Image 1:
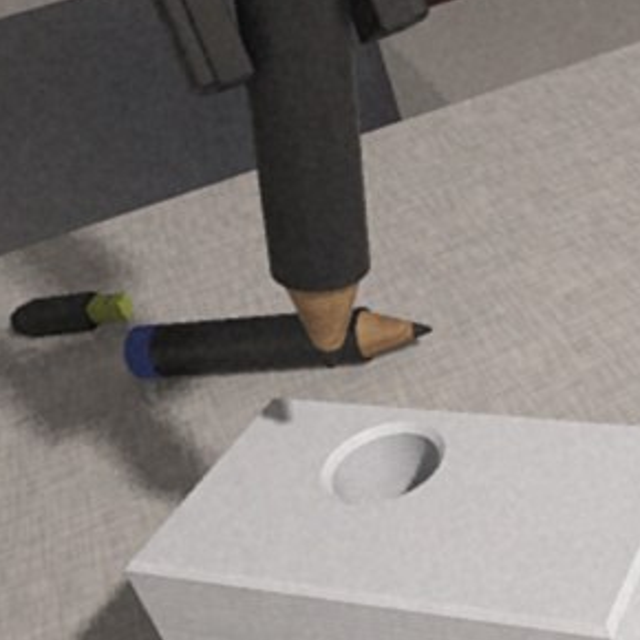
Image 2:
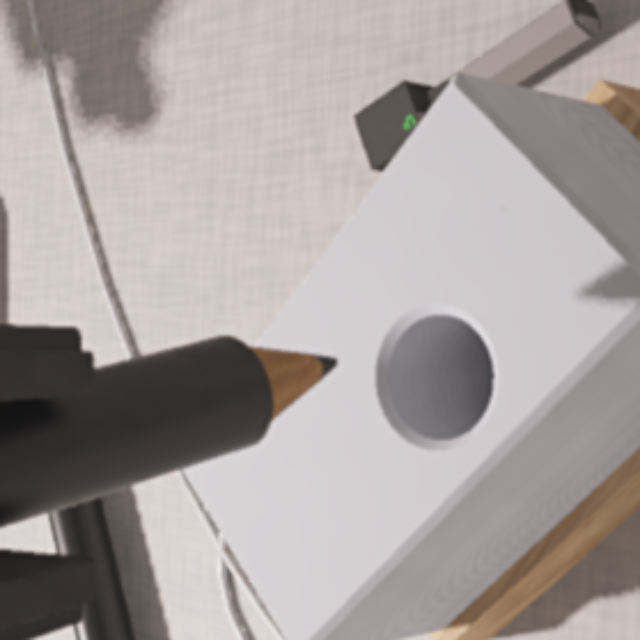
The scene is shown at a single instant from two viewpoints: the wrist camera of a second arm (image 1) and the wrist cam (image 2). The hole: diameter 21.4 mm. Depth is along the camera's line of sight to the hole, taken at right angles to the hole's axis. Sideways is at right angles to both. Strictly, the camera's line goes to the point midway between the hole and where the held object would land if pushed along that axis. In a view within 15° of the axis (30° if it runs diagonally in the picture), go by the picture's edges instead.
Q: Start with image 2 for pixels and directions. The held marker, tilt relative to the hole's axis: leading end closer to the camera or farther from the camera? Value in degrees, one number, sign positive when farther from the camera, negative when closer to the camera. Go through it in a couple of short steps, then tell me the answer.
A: If it were straight, the held marker would be seen about 41° from end-on
It's seen about 46° from end-on
Its tail end leans 46 - 41 = 5° farther from the camera, so its leading end points closer to the camera
Answer: -5

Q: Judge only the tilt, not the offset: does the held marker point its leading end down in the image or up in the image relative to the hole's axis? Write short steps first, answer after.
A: Leading end at [334, 362]
50 mm back along its center line: [69, 439]
If it were straight, that would be at [79, 364]
The difference has a component of 75.1 px down in the image
At about 7.56 px/mm, that's 75.1 / 7.56 = 9.9 mm
Its tail end leans asin(9.9 / 50) = 11° that way, so its leading end points up in the image
Answer: up

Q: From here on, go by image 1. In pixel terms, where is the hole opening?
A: [383, 461]

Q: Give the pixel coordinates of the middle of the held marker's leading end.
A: [331, 366]

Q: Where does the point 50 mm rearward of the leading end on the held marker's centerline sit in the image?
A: [304, 111]

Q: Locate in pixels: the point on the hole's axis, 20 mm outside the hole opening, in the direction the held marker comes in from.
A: [352, 380]

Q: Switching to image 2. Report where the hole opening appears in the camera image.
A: [433, 377]

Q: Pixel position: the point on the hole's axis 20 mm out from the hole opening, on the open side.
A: [354, 379]

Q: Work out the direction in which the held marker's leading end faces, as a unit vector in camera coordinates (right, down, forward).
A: [0.82, -0.21, 0.53]

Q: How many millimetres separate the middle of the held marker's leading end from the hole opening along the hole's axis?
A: 24.6 mm

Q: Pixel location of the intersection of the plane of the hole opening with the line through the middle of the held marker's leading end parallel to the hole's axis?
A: [432, 361]

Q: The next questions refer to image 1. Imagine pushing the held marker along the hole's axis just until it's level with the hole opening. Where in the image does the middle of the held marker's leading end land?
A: [370, 467]
